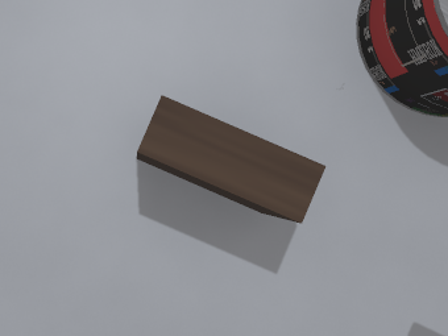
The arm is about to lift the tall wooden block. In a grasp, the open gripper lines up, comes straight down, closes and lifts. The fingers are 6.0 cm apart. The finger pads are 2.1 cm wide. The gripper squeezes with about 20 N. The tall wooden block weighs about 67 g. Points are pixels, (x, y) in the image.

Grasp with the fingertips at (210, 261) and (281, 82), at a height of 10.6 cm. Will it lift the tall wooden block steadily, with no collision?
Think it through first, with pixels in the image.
Way in: clear.
Between the pads: nothing. They close 0.6 cm short of it.
Answer: No.
